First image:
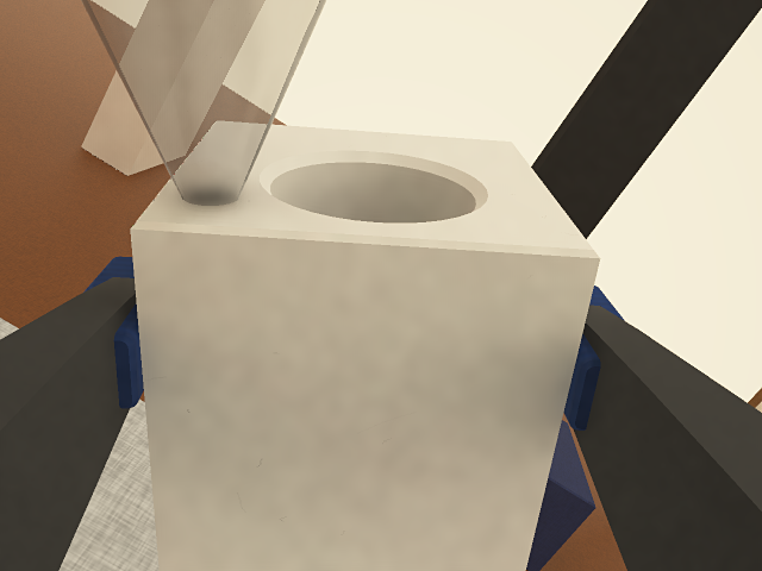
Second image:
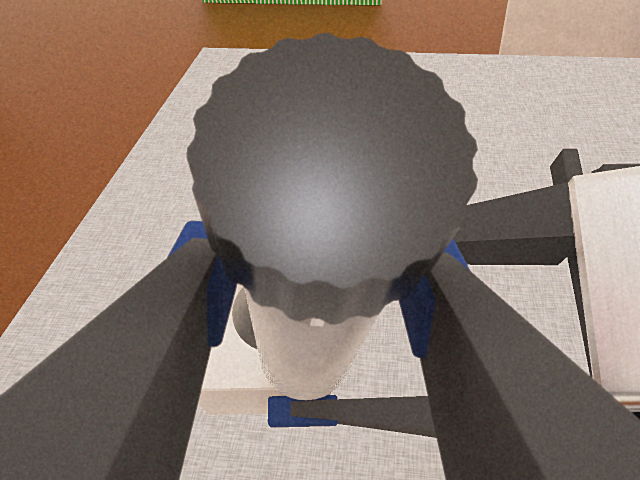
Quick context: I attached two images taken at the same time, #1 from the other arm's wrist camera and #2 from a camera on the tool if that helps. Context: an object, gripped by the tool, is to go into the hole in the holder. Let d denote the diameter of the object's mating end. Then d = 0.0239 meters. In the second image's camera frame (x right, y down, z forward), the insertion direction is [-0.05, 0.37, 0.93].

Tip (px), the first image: (210, 196)
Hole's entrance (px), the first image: (374, 181)
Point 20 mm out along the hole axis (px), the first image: (388, 0)
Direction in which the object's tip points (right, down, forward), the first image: [-0.08, 0.89, 0.45]
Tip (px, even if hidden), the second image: (303, 368)
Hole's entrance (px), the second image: (272, 311)
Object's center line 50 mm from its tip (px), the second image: (309, 326)
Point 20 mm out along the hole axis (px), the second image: (270, 291)
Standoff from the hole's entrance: 0.2 mm
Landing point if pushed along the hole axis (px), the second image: (303, 368)
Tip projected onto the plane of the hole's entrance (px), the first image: (210, 197)

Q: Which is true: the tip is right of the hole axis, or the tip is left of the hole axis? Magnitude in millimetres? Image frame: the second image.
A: Right, 9.7 mm

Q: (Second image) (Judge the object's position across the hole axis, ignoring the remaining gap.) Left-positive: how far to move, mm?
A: 9.7 mm

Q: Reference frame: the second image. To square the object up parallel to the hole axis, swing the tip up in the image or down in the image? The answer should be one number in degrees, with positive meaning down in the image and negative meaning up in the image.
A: 0

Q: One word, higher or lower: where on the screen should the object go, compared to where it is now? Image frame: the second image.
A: higher

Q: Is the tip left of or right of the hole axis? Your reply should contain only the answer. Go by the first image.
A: Left
